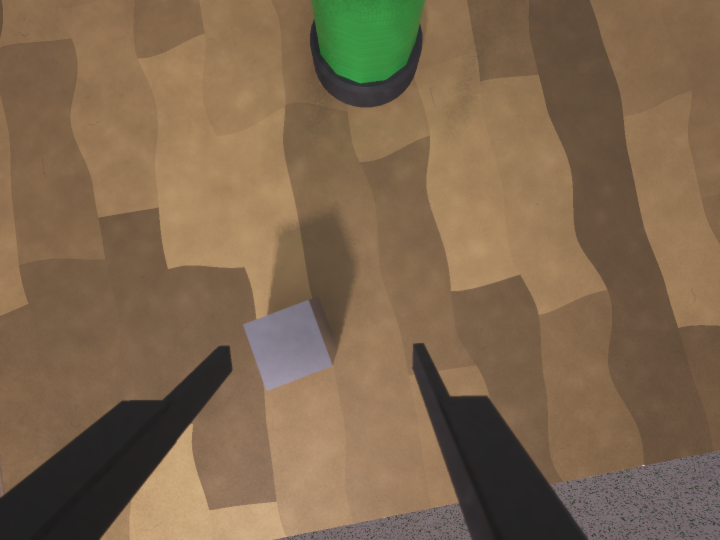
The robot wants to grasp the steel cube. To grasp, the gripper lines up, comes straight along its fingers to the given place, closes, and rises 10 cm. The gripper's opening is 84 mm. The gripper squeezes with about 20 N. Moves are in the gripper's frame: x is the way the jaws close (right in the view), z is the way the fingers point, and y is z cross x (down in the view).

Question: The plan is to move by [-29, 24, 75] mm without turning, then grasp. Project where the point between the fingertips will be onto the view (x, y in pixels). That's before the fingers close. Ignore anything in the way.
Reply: [297, 333]

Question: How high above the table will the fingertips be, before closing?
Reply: 16 mm

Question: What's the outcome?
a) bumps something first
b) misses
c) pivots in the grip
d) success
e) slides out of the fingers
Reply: d
